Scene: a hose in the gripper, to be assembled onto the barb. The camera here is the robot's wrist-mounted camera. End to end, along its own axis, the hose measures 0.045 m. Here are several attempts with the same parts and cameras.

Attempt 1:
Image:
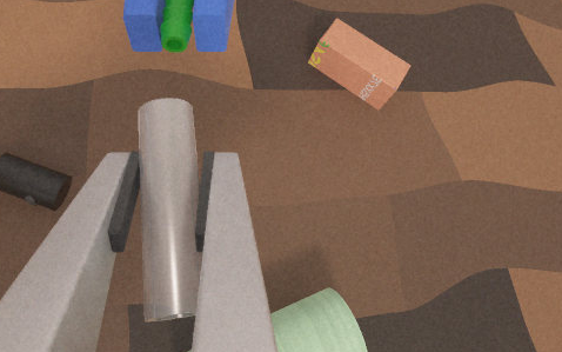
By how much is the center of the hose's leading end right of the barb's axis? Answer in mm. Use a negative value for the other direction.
-0.3
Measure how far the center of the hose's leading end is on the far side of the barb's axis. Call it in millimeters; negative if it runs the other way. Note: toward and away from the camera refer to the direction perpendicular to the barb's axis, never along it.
-1.3
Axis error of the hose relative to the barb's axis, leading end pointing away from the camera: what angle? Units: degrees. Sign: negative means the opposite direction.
-6
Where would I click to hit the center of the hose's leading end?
[165, 109]

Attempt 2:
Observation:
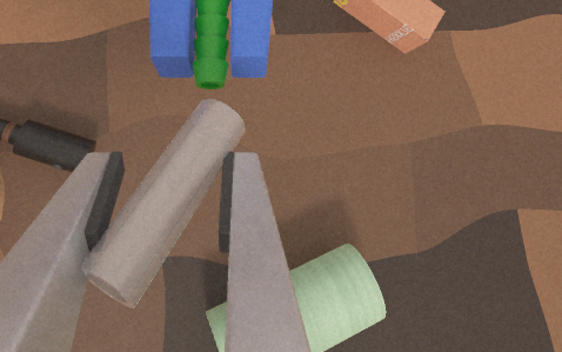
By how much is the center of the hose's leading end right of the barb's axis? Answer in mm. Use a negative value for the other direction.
3.2
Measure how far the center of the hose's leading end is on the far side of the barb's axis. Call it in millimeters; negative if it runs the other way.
4.5
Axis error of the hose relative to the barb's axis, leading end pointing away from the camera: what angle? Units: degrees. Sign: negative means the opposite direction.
19
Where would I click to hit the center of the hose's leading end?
[222, 117]

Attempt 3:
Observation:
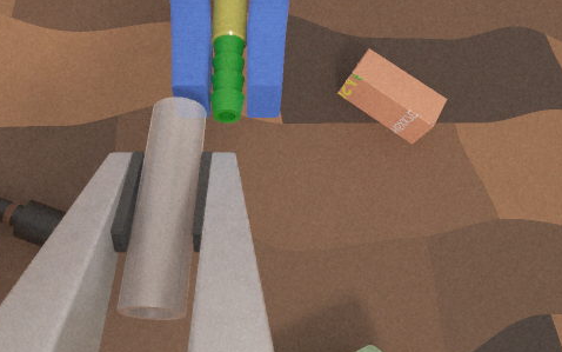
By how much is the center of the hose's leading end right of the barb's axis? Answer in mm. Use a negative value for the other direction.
-11.8
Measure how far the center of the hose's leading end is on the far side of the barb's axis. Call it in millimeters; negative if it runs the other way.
-2.3
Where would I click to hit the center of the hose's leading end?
[180, 110]

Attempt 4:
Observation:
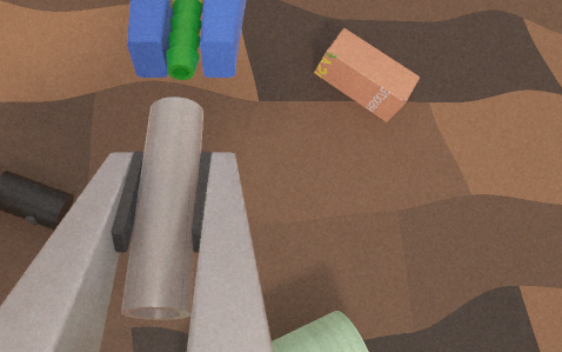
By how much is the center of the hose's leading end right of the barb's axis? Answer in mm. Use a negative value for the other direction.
0.0
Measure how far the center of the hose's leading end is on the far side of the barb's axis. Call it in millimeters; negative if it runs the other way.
0.0
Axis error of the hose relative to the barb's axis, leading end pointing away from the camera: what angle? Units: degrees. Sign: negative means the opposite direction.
0
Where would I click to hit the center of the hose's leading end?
[177, 110]

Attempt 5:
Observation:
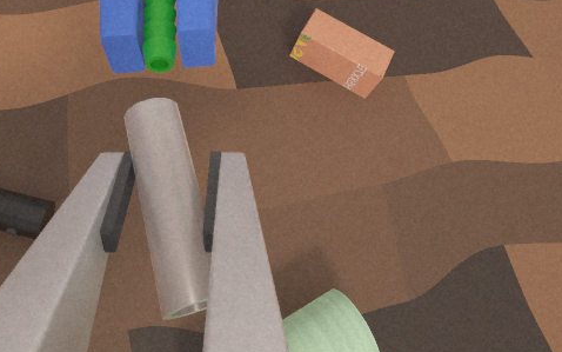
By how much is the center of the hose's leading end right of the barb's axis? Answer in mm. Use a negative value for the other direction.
-1.9
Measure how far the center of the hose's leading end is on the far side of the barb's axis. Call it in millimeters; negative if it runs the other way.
4.5
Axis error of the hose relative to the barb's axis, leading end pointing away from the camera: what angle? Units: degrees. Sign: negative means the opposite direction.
-1
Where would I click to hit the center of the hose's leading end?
[151, 111]

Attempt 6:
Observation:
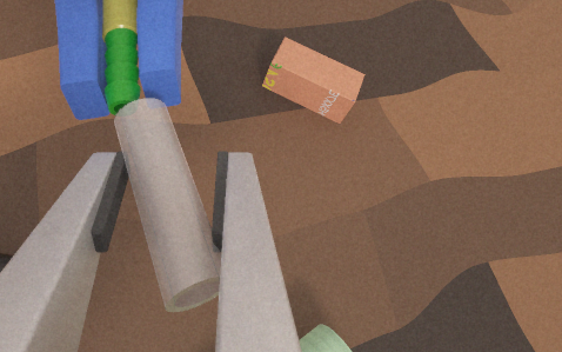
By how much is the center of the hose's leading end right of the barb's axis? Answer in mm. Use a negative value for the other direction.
4.2
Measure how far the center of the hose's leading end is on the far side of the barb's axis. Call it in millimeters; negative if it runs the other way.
0.8
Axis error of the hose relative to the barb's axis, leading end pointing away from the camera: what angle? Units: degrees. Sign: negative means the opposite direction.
4
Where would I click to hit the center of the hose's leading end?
[140, 115]

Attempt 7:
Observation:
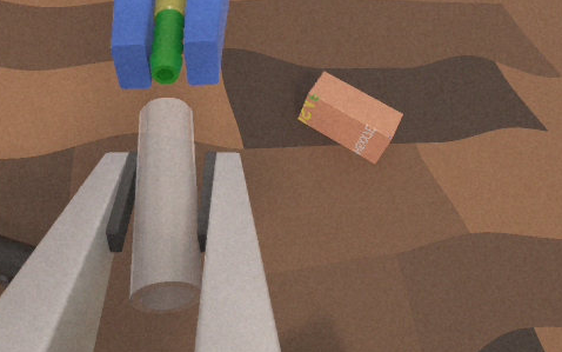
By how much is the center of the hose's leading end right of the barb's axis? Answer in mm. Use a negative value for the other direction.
1.1
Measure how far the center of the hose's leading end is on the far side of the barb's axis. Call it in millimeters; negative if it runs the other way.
4.0
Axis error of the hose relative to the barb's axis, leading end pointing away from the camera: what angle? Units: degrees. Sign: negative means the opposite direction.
1
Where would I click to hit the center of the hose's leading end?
[166, 114]

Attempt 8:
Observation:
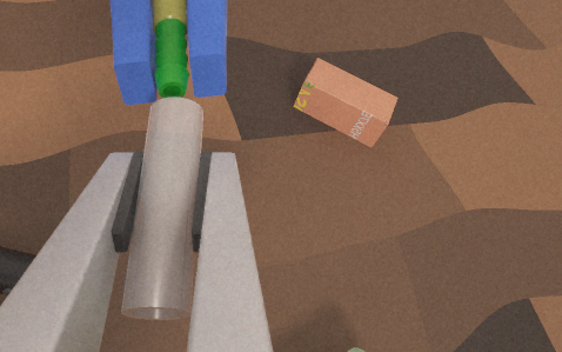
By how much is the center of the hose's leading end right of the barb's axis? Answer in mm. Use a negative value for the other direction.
1.0
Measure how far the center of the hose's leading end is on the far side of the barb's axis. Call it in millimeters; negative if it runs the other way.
1.1
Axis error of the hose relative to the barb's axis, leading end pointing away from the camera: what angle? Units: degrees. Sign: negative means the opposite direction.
-8
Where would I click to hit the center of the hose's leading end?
[177, 110]
